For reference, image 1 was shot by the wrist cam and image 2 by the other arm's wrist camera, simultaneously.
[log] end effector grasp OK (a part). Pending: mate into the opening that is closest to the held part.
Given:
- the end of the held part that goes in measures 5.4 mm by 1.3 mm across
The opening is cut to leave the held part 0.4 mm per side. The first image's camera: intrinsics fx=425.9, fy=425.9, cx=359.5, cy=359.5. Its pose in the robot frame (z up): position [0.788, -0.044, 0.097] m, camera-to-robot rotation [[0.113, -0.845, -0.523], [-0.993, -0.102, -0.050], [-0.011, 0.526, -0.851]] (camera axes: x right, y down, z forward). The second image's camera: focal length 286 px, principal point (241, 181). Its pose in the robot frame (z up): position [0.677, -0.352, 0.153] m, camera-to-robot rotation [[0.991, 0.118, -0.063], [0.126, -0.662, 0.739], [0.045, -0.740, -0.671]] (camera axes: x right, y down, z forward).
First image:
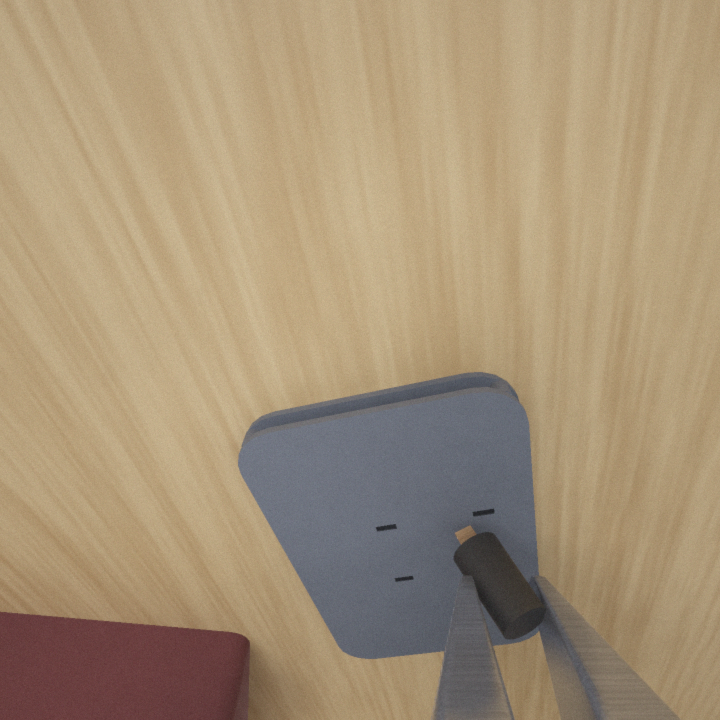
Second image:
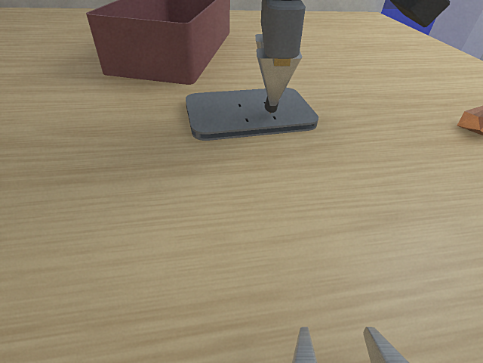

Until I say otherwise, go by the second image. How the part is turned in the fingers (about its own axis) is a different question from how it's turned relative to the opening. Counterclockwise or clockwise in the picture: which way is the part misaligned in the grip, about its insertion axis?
counterclockwise

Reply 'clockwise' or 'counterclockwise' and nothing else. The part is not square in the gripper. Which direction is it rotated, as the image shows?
counterclockwise

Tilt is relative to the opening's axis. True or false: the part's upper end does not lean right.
false

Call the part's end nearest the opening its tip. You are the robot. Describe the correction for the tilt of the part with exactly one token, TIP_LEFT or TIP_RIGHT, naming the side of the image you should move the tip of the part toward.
TIP_RIGHT

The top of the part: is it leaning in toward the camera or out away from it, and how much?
In toward the camera, 19 degrees

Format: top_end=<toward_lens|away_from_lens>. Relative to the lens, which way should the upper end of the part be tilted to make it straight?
top_end=away_from_lens

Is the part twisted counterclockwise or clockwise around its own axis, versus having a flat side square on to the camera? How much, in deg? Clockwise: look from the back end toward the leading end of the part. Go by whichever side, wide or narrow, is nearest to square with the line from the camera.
Can't tell exactly from this view: somewhere between 37° clockwise and 49° counterclockwise. I'd look again from closer, or from another side.

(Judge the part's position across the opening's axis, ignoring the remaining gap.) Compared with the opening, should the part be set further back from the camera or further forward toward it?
Further forward

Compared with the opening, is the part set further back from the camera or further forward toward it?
Further back

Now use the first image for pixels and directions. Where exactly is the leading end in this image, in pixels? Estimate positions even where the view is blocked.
(462, 530)

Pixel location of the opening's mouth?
(483, 512)

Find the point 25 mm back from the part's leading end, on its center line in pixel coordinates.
(513, 605)

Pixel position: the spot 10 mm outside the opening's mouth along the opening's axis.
(491, 541)

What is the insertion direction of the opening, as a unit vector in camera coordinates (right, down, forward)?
[0.01, -0.53, 0.85]

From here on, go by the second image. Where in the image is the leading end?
(269, 111)

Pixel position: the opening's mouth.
(274, 117)

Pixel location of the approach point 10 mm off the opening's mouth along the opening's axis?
(275, 108)

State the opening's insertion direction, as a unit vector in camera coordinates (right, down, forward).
[-0.05, 0.74, 0.67]

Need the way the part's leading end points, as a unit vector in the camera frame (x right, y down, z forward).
[-0.09, 0.47, 0.88]

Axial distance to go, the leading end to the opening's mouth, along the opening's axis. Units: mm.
2.6 mm

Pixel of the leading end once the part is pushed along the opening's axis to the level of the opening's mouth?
(269, 114)

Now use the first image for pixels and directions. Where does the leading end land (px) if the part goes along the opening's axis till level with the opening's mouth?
(461, 522)
